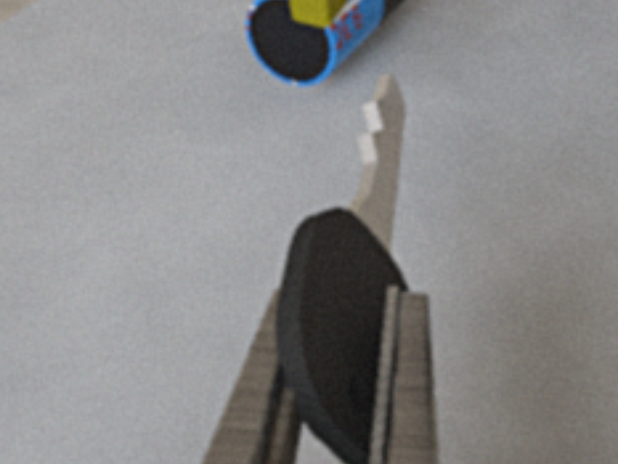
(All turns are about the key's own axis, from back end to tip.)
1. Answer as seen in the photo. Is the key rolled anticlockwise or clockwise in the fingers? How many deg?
29.8 degrees anticlockwise
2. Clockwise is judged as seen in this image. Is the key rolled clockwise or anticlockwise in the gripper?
anticlockwise
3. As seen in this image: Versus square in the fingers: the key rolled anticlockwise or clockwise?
anticlockwise
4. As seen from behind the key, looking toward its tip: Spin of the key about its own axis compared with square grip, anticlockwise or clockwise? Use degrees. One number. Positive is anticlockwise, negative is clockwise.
29.8
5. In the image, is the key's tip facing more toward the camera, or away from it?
away
